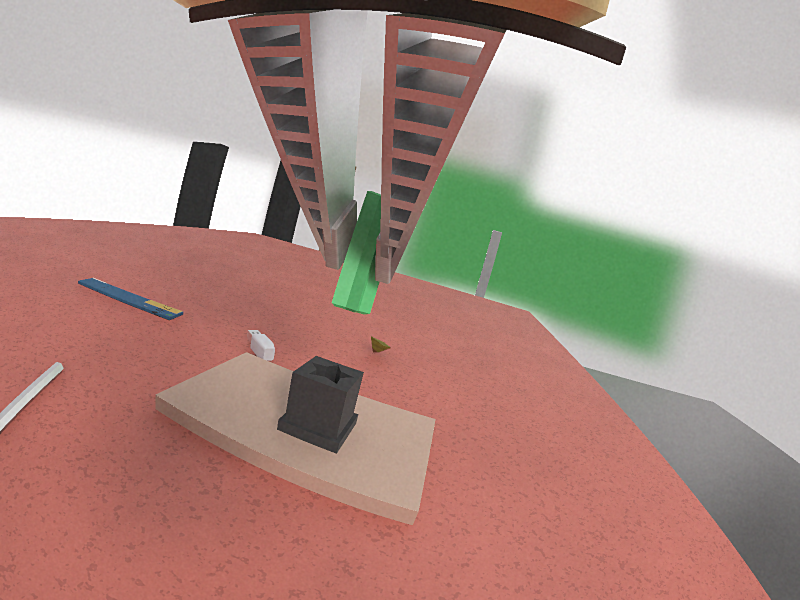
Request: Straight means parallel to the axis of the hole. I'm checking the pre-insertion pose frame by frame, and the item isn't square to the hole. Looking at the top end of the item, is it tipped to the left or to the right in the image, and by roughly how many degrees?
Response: To the right, about 3°
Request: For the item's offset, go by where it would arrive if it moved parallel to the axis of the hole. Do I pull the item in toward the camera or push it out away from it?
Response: Pull it in toward the camera, 5.9 mm.
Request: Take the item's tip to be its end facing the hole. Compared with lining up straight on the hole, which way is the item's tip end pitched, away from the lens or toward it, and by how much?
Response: Toward the lens, 10°
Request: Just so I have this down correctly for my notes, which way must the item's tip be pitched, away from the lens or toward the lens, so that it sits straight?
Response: Away
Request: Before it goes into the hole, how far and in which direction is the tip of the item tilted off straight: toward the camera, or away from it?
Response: 10° toward the camera
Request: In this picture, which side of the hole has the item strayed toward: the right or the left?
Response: It has strayed toward the right.
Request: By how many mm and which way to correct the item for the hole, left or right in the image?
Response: 1.5 mm left
